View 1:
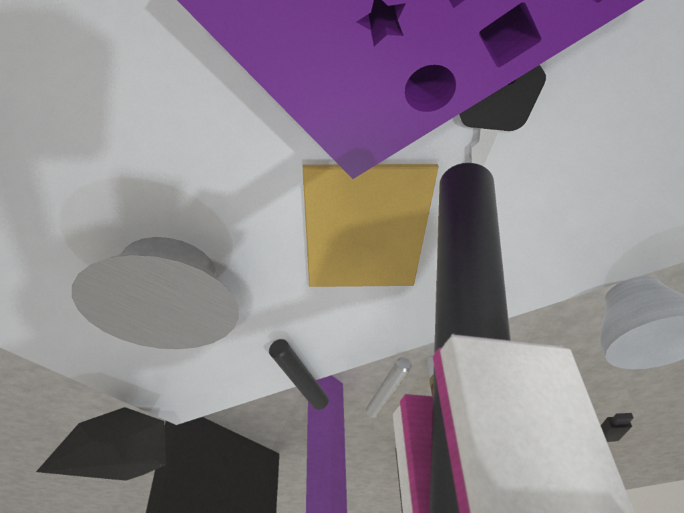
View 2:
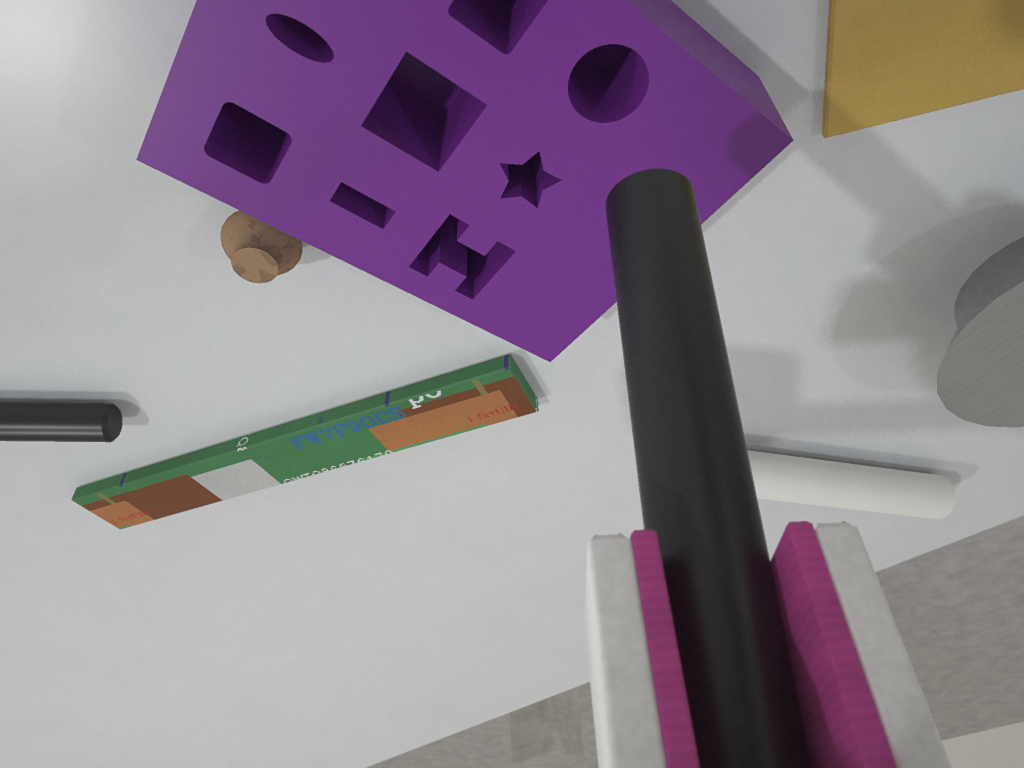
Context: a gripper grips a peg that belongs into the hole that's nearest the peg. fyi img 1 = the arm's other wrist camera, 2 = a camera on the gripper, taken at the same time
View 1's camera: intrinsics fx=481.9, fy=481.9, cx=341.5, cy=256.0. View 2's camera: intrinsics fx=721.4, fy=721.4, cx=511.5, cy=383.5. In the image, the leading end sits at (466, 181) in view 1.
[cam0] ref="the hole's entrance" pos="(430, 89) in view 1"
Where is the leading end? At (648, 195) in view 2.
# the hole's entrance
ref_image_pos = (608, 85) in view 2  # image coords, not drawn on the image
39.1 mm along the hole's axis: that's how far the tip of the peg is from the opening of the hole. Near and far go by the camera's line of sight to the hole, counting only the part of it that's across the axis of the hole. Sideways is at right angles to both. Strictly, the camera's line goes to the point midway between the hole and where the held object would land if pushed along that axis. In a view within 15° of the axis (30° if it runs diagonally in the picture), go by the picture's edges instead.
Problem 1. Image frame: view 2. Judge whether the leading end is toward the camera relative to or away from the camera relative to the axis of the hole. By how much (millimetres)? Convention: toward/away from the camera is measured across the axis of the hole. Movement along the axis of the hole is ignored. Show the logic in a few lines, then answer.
View 2: leading end at (648, 195), hole at (608, 85)
View 1: leading end at (466, 181), hole at (430, 89)
Let g be the gap along the axis, d the offset away from view 2's camera, and s the offset to the right in view 2
s ≈ 1.8 mm
In view 2 it looks 15.6 mm out along the axis: 0.46 g + 0.89 d - 0.01 s = 15.6
In view 1 it looks 22.6 mm out along the axis: 0.52 g - 0.27 d + 0.81 s = 22.6
Solving: g = 39.2 mm, d = -2.7 mm
Final answer: Toward, 2.7 mm

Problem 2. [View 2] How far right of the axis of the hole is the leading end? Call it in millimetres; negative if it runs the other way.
1.8

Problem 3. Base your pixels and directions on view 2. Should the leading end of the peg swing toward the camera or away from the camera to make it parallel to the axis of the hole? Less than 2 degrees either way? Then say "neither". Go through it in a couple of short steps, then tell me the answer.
If it were straight, the peg would be seen about 36° from end-on
It's seen about 47° from end-on
Its rear end leans 47 - 36 = 11° away from the camera, so its leading end points toward the camera
Final answer: Away

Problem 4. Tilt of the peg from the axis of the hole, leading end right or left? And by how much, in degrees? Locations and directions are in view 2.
Right, 4 degrees
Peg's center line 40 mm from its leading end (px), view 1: (470, 315)
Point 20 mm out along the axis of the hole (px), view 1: (441, 129)
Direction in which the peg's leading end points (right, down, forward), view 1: [0.16, -0.70, 0.70]
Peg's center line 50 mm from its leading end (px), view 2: (703, 539)
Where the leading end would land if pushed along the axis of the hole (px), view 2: (614, 67)
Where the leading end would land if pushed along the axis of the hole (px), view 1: (439, 94)

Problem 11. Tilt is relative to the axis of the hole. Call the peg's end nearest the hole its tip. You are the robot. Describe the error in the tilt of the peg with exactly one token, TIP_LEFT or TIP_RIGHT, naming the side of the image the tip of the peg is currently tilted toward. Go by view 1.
TIP_RIGHT
